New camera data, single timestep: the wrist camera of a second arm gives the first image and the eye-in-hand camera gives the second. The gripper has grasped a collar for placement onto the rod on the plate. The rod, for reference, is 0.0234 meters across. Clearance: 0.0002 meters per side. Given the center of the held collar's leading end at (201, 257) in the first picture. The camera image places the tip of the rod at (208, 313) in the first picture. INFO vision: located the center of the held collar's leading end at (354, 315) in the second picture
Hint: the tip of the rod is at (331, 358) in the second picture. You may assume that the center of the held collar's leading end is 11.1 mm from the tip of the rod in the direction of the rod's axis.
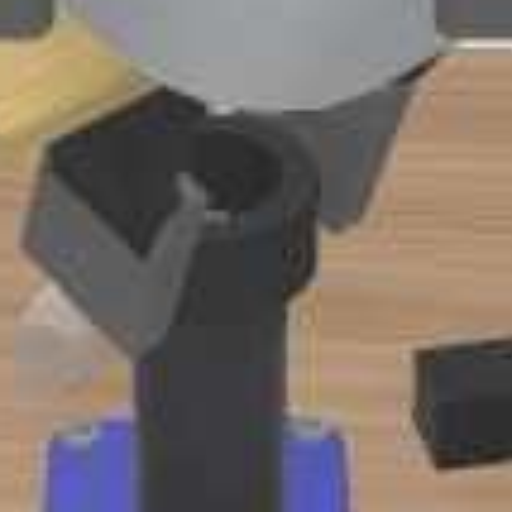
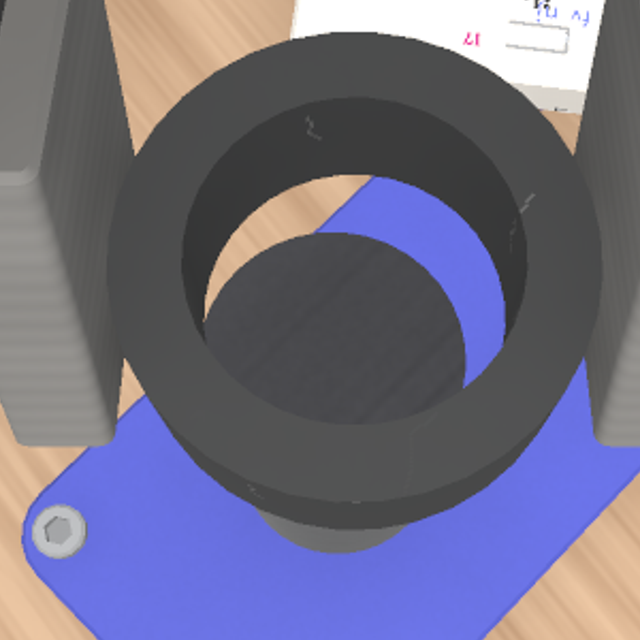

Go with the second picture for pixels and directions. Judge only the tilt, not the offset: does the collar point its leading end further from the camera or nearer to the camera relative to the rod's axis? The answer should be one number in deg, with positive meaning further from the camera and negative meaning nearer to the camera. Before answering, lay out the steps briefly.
If it were straight, the collar would be seen about 17° from end-on
It's seen about 17° from end-on
Its rear end leans 17 - 17 = 0°
Final answer: 0

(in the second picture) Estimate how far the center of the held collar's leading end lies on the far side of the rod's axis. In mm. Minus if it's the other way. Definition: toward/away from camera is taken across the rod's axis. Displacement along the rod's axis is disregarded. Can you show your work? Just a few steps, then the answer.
The second picture: leading end at (354, 315), rod at (331, 358)
The first picture: leading end at (201, 257), rod at (208, 313)
Let g be the gap along the axis, d the offset away from the second picture's camera, and s the offset to the right in the second picture
s ≈ 2.0 mm
In the second picture it looks 3.3 mm out along the axis: 0.26 g + 0.97 d - 0.03 s = 3.3
In the first picture it looks 8.0 mm out along the axis: 0.82 g - 0.4 d - 0.42 s = 8.0
Solving: g = 11.0 mm, d = 0.5 mm
Final answer: +0.5
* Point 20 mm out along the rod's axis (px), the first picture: (206, 198)
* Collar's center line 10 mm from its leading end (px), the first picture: (200, 198)
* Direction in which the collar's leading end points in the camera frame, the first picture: [0.01, 0.91, 0.42]
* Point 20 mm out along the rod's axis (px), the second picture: (327, 287)
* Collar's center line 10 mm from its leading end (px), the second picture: (354, 274)
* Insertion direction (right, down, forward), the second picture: [0.00, 0.25, 0.97]
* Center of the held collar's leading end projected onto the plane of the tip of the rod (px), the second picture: (354, 351)
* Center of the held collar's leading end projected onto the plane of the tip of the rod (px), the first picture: (202, 320)

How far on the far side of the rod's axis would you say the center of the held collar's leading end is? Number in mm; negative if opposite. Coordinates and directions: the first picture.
-1.8

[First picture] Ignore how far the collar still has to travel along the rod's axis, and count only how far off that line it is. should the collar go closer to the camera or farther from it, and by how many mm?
farther from the camera, 1.8 mm
